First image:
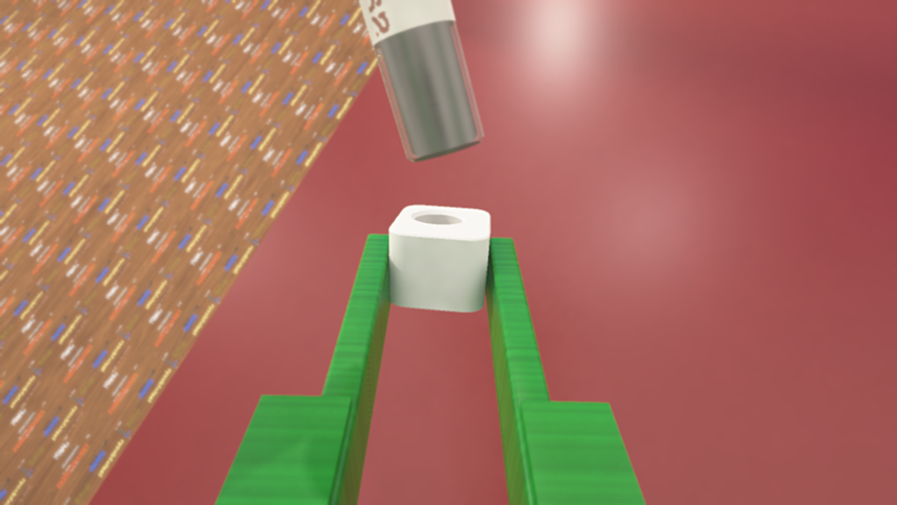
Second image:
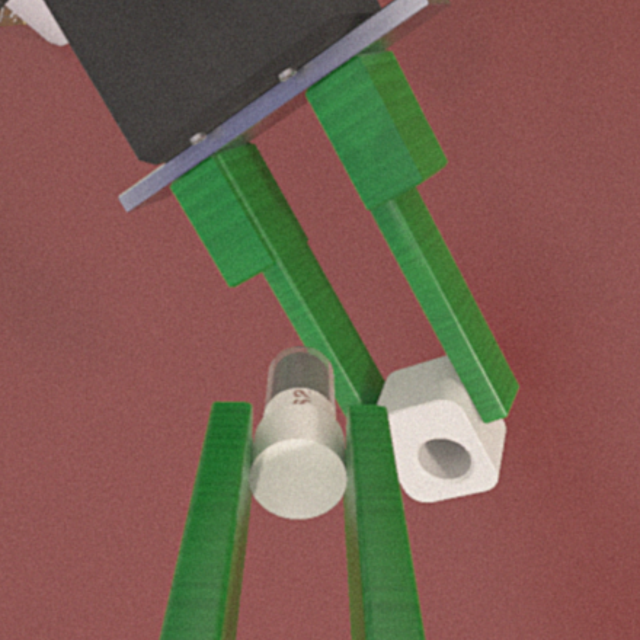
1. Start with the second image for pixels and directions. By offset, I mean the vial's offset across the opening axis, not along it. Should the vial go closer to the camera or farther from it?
Farther
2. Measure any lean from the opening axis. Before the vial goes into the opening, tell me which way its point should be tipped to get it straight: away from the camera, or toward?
Toward
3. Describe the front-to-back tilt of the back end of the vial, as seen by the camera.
Leaning toward the camera
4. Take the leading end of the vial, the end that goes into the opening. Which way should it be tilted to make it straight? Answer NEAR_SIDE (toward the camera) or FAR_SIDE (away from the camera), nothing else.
NEAR_SIDE
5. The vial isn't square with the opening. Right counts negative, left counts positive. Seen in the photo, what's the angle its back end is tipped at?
-14°
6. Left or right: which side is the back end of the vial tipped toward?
Right
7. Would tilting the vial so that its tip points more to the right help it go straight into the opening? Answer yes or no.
yes
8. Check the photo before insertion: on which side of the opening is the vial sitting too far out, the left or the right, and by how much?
The left, 46 mm
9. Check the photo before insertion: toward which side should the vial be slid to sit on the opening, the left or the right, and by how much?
The right, 46 mm
